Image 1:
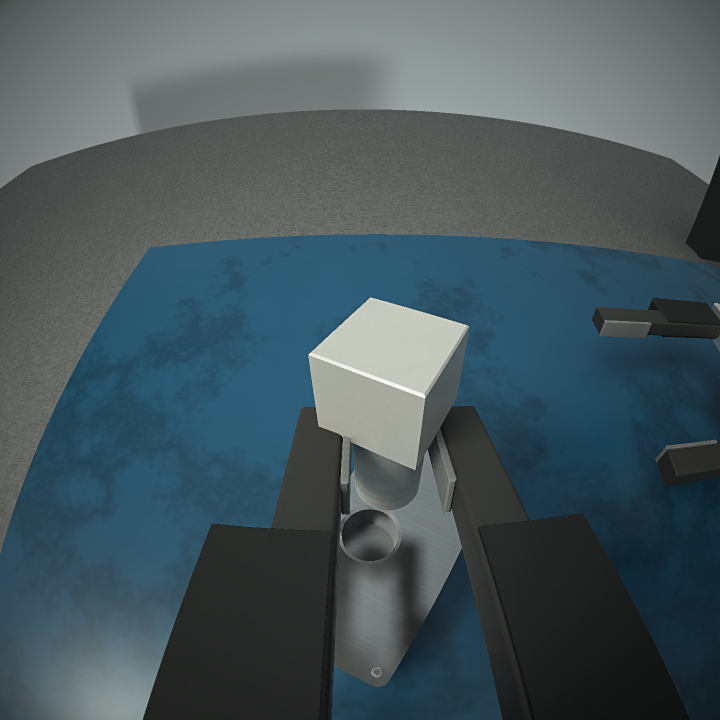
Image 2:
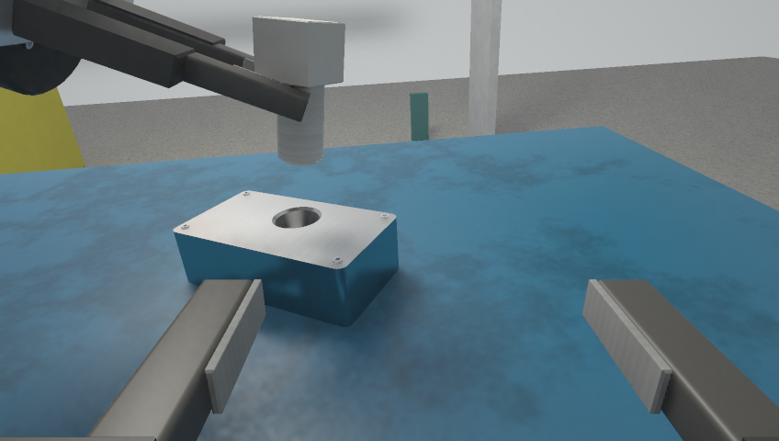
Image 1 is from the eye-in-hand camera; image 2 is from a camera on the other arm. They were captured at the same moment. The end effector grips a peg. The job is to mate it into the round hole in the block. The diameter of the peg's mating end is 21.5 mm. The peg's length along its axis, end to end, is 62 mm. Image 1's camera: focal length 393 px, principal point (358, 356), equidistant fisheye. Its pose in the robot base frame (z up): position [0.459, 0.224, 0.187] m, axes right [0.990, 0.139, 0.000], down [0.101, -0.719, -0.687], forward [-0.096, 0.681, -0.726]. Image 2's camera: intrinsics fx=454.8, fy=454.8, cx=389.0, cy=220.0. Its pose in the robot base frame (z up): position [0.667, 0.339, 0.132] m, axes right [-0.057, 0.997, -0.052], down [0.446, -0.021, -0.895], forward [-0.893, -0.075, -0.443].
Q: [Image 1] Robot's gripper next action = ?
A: Swing the peg's top 3° right and 7° toward the camera, pivoting on its tip. Move the peg 4.1 mm left and 7.5 mm toward the camera. Then guide it straight in.
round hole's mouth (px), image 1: (369, 533)
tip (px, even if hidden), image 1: (387, 485)
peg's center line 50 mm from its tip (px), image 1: (392, 376)
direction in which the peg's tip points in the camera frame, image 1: [0.03, 0.78, 0.63]
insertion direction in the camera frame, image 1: [0.00, 0.69, 0.73]
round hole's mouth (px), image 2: (297, 217)
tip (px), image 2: (300, 159)
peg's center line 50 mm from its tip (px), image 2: (300, 49)
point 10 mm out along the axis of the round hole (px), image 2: (294, 199)
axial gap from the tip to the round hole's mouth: 32.6 mm
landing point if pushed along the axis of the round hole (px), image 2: (309, 220)
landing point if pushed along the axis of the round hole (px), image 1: (382, 517)
